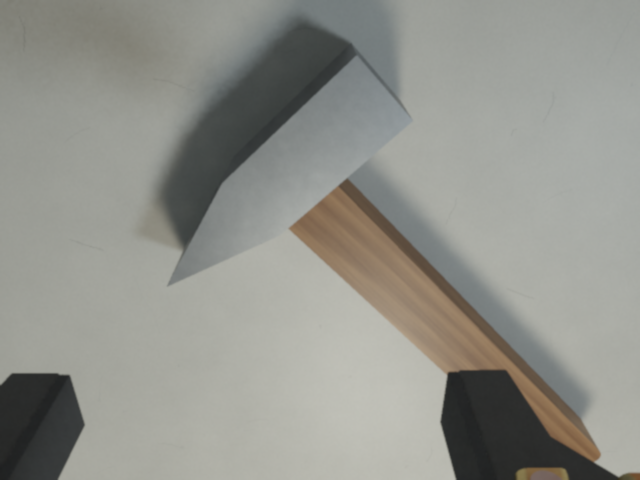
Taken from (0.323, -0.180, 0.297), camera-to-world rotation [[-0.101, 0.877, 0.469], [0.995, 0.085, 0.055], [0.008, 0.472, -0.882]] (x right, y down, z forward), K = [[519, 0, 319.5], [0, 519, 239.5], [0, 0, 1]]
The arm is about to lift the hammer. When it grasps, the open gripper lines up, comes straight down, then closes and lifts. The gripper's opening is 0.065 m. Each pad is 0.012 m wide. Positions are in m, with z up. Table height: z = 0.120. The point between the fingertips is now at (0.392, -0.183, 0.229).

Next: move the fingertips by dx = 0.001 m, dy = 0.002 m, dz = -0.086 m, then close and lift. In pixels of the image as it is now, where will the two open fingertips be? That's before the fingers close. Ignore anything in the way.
(190, 205) and (390, 204)

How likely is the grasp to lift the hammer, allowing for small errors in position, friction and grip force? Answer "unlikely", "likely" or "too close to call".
likely

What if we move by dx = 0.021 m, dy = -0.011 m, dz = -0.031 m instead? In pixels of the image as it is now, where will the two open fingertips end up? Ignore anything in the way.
(93, 365) and (355, 363)

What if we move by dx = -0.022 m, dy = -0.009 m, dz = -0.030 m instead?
(81, 211) and (391, 209)

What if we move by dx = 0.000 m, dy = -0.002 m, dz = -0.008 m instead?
(84, 366) and (422, 364)

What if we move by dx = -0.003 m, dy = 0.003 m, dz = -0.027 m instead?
(138, 296) and (430, 294)

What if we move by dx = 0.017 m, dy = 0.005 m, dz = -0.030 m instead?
(155, 359) and (420, 357)
